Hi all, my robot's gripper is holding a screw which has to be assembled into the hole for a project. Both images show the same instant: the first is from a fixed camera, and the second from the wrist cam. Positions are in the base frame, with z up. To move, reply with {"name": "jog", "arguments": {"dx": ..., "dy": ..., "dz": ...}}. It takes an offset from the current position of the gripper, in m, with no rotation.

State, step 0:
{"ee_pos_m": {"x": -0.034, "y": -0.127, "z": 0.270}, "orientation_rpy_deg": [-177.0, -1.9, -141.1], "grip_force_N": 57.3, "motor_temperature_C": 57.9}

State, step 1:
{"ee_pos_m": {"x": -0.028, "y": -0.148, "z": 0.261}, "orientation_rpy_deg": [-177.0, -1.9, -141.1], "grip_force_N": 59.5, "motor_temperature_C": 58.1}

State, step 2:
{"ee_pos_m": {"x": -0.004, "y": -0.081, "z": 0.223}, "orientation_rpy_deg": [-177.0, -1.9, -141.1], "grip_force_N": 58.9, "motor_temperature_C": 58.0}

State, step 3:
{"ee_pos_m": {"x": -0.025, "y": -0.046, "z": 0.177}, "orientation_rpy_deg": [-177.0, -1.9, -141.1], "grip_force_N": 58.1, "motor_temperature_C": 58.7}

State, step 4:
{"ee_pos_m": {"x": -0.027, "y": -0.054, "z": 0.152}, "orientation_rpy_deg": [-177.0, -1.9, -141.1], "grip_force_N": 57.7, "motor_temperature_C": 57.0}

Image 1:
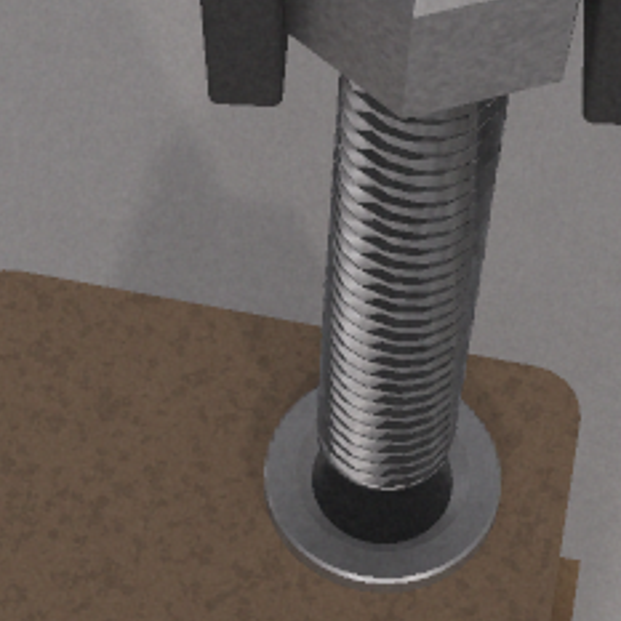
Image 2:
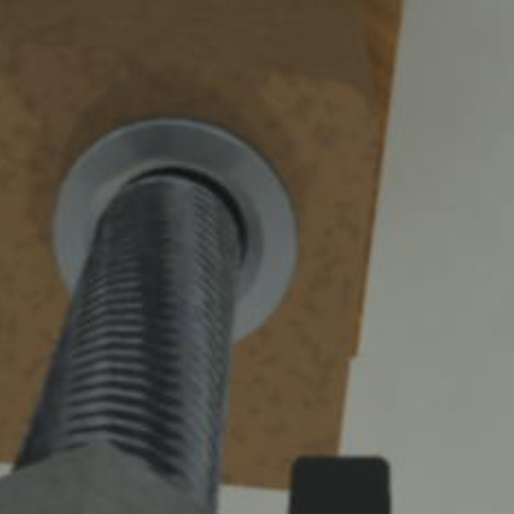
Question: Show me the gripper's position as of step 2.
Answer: {"x": -0.004, "y": -0.081, "z": 0.223}

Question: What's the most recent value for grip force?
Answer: 57.7 N

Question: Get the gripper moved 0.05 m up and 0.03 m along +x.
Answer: {"name": "jog", "arguments": {"dx": 0.030, "dy": 0.000, "dz": 0.050}}

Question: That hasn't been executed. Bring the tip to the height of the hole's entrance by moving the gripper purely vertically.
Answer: {"name": "jog", "arguments": {"dx": 0.000, "dy": 0.000, "dz": -0.006}}
